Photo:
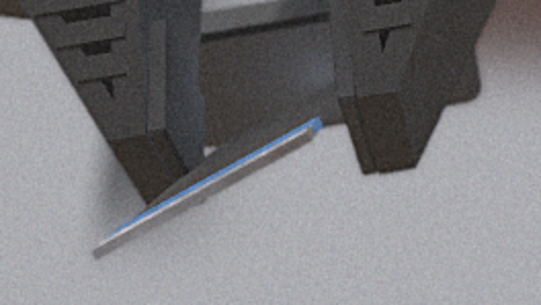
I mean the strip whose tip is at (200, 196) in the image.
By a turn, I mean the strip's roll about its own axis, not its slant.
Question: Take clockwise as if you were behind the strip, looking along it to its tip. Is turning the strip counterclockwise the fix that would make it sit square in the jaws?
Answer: Yes
